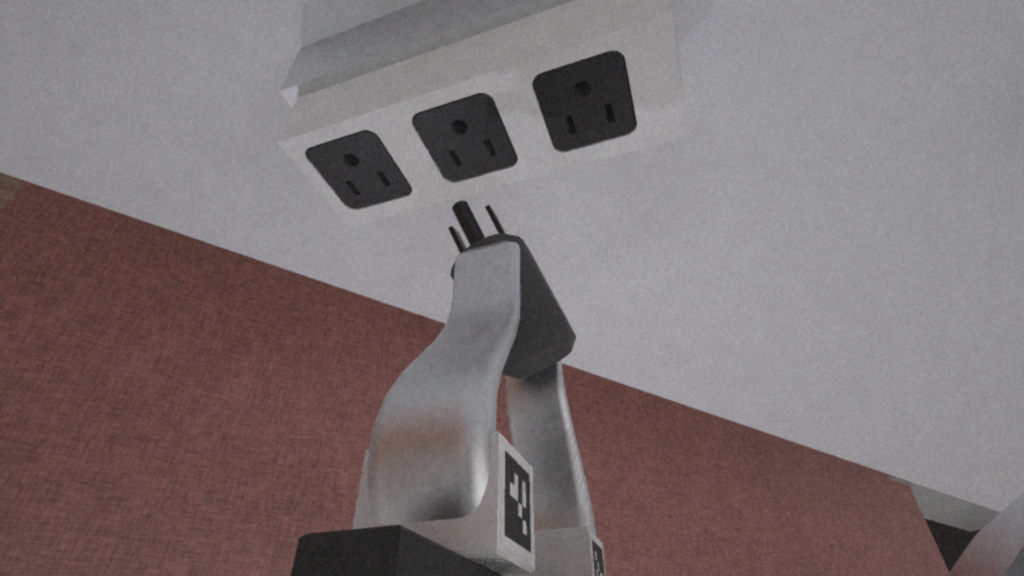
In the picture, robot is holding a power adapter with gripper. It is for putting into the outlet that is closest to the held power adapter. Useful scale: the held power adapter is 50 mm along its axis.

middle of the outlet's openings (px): [466, 141]
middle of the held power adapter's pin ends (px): [465, 212]
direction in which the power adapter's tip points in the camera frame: [-0.43, -0.83, 0.35]
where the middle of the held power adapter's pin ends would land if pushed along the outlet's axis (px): [471, 142]
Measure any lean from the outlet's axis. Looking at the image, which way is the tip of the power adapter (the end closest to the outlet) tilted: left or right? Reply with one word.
left
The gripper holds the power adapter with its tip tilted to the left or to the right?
The tip is tilted to the left.
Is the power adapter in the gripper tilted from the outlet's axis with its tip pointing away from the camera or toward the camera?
toward
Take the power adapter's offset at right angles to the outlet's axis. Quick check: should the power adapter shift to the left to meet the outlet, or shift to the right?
It should shift to the left.
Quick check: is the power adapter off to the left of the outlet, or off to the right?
It's off to the right.
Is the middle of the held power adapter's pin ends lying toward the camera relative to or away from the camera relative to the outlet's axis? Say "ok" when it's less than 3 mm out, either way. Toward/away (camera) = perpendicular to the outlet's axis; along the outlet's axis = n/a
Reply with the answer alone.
ok
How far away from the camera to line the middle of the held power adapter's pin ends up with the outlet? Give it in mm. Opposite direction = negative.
-0.4
